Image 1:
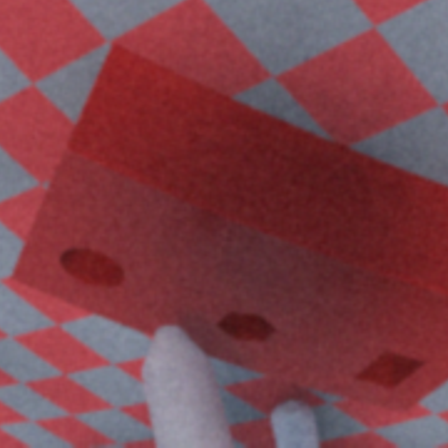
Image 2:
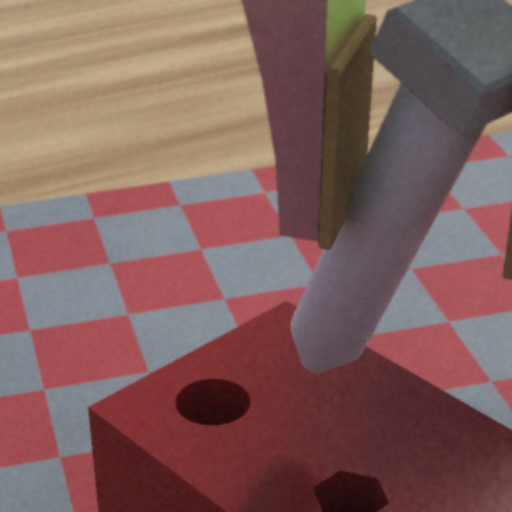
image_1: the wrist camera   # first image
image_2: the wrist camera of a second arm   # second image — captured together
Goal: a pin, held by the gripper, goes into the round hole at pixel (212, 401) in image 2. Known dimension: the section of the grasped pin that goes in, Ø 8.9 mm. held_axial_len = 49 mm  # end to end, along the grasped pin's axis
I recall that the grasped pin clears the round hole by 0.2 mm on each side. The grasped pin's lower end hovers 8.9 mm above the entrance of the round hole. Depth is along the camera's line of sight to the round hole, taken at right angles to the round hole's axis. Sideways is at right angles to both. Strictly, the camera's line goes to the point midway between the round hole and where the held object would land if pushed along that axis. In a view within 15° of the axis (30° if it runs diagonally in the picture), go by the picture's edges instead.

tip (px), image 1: (168, 331)
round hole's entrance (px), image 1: (92, 268)
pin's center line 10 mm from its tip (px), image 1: (184, 401)
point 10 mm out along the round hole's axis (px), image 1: (73, 326)
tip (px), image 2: (314, 361)
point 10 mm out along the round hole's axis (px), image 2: (210, 335)
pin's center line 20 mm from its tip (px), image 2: (370, 248)
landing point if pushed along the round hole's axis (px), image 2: (312, 420)
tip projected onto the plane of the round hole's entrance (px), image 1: (180, 277)
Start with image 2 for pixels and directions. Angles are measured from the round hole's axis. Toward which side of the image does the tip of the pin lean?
Left
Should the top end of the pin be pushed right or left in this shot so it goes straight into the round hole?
Left.
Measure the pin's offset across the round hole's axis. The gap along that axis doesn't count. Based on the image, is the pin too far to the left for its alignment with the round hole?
No
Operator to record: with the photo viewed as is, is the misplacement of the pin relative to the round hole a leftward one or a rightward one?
Rightward
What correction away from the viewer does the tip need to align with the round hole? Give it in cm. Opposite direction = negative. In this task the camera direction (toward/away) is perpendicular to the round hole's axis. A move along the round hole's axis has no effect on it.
0.36
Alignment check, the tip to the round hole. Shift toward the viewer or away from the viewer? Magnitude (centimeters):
away, 0.36 cm
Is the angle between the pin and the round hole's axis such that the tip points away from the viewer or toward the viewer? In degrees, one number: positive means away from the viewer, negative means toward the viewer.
15.5
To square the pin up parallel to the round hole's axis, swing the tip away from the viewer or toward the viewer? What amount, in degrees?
toward, 15.5°
